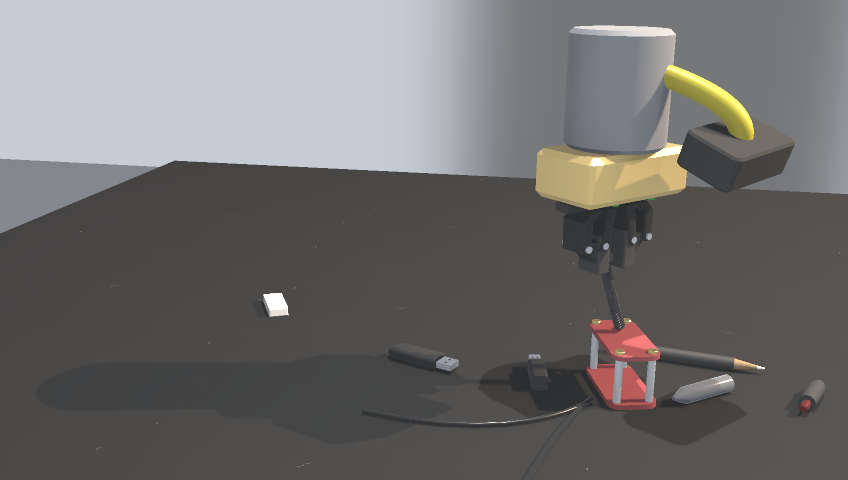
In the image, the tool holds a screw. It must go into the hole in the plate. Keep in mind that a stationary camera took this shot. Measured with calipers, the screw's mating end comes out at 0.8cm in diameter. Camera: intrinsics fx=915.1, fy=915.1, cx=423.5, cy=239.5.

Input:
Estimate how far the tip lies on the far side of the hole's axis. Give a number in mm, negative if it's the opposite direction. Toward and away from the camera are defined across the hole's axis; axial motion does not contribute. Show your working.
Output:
Tip at x=619, y=327, hole at x=614, y=329
Gap along the axis ≈ 2.8 mm
Pushed straight in, it lands at x=619, y=331
Its miss has a component of 1.4 px toward the camera
Scale that way ≈ 0.53 px/mm
Offset = 1.4 / 0.53 = 2.6 mm
=> -2.6
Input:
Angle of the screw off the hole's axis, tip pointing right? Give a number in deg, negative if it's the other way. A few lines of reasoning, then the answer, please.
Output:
Tip at x=619, y=327
30 mm back along its center line: x=610, y=287
If it were straight, that would be at x=622, y=286
The difference has a component of 12.7 px left
At about 1.52 px/mm, that's 12.7 / 1.52 = 8.4 mm
Its tail end leans asin(8.4 / 30) = 16° that way, so its tip points right
=> 16
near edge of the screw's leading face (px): x=619, y=329
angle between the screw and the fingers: 16°
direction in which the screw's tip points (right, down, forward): [0.27, 0.94, 0.23]
